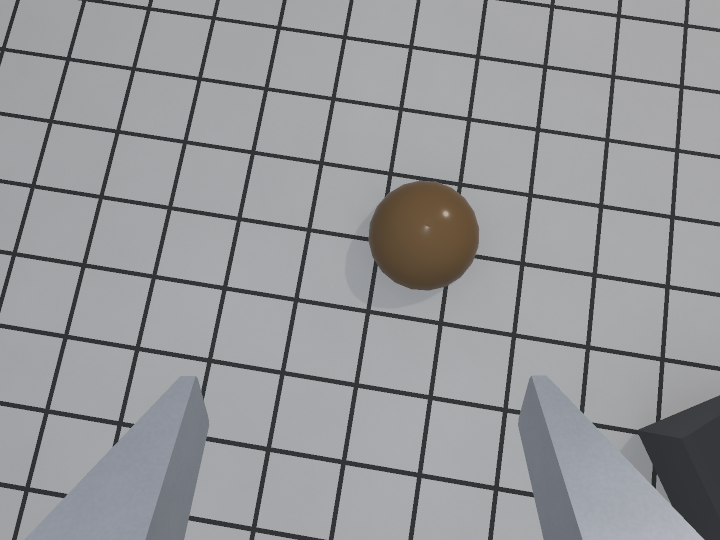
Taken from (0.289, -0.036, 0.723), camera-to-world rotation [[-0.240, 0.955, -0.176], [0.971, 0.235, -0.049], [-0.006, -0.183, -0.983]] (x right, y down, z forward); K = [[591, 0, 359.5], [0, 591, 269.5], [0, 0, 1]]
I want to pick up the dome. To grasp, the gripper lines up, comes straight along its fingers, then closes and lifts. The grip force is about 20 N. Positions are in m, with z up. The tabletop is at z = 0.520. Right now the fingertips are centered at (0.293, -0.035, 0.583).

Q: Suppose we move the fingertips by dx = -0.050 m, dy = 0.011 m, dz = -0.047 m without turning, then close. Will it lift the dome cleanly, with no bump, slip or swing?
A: No
